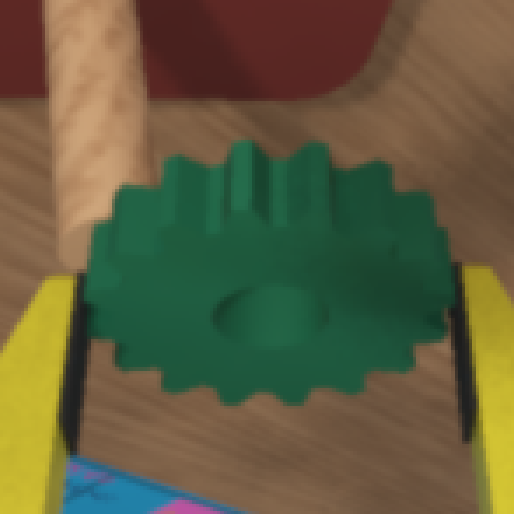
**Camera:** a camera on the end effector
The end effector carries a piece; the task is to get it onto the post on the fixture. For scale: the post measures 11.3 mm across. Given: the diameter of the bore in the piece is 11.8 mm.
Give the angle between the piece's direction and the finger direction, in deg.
0
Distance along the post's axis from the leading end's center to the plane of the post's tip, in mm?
4.3 mm
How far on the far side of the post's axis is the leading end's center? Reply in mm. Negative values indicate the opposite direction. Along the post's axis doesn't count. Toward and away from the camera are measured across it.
-0.6
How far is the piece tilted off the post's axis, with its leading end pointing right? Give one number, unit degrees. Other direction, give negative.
+10
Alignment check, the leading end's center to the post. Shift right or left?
left
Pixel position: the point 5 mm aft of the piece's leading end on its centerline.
[270, 292]
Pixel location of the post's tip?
[111, 245]
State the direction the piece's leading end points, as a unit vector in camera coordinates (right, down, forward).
[-0.04, -0.69, 0.72]
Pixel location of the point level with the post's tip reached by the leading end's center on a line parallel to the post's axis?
[264, 216]
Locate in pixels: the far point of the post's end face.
[117, 274]
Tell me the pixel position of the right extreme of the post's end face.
[164, 236]
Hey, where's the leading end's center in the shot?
[271, 250]
